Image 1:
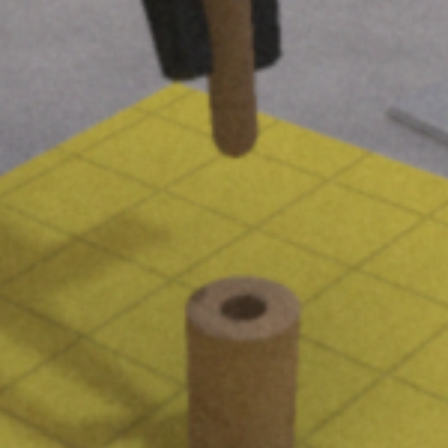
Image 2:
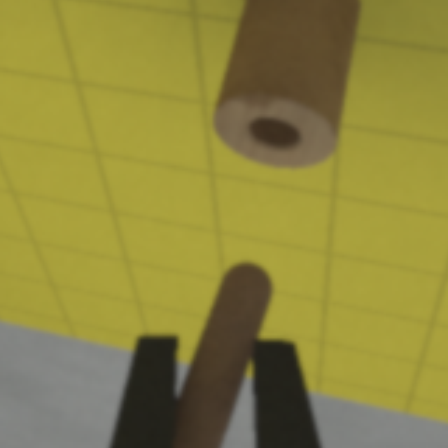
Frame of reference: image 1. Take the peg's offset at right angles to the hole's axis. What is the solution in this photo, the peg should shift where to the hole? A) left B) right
B

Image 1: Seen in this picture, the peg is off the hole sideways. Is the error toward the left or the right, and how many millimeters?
Toward the left, 1.5 mm

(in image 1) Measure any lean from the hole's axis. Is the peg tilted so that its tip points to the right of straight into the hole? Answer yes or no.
yes

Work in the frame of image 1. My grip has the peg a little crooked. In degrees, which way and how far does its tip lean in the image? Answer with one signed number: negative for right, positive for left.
-5°

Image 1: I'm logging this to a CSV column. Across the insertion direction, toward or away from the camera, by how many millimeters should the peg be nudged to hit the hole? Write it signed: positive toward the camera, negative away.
4.2

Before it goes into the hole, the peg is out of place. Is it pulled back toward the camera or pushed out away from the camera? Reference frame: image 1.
Pushed out

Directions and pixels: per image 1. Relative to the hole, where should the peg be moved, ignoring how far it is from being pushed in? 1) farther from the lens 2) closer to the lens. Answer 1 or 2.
2

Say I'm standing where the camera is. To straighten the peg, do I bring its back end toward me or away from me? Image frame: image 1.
Away
